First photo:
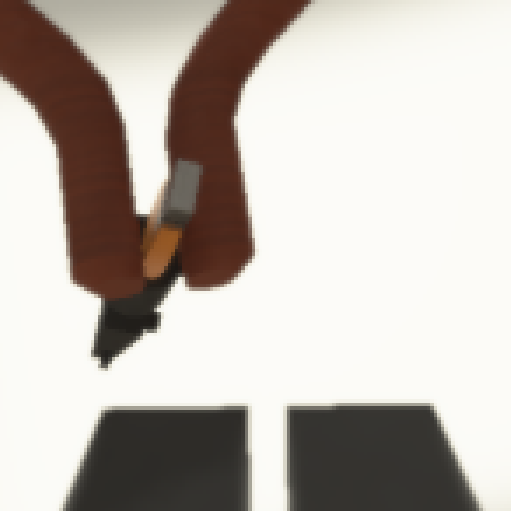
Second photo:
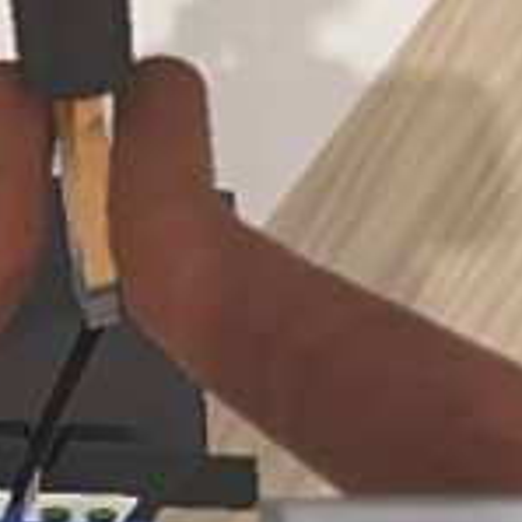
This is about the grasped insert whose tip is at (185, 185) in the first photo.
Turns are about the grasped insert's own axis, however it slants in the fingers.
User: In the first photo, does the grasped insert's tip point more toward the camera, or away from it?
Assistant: Toward
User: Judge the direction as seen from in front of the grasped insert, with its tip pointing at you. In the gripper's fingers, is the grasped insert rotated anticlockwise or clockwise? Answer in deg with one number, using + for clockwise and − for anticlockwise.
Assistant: 18
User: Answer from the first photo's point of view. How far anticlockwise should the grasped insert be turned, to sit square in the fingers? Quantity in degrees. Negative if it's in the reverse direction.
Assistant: 18
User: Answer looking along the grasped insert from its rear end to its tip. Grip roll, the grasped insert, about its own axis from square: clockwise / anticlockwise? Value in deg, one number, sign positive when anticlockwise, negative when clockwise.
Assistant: 18
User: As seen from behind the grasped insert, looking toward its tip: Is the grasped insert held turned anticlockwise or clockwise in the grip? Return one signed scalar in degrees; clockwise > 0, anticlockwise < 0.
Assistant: -18
